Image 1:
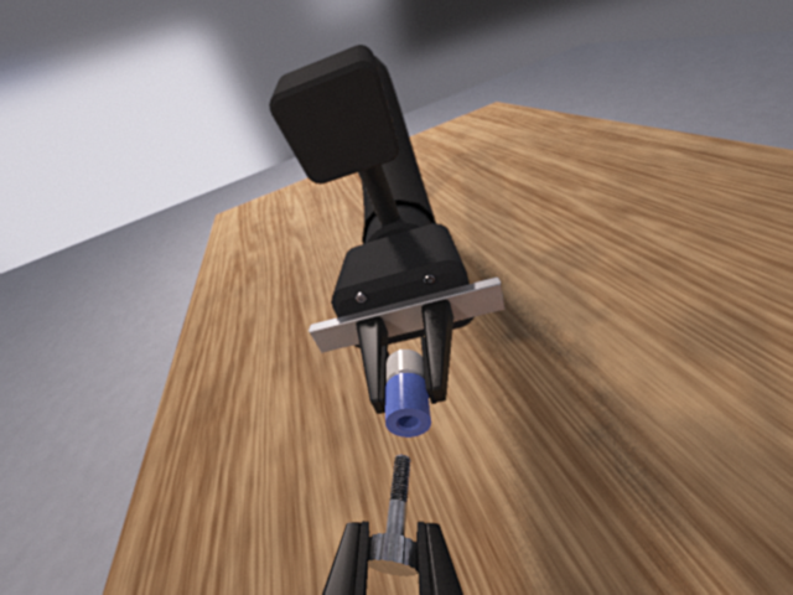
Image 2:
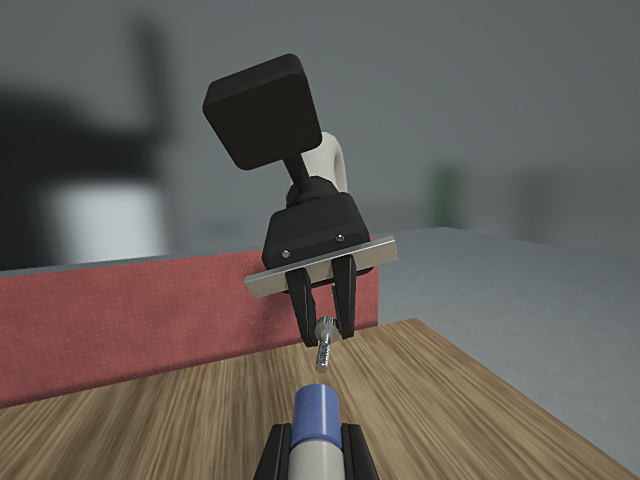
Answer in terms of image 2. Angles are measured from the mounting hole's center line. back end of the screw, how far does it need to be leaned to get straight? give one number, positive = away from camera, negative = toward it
-2.6°
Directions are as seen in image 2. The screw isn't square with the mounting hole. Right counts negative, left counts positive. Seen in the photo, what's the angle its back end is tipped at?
-8.5°
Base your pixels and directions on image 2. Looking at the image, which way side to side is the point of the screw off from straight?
Left
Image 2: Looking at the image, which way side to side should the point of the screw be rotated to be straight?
Right
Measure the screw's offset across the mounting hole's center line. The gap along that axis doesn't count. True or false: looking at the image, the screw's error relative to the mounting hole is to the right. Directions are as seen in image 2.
True
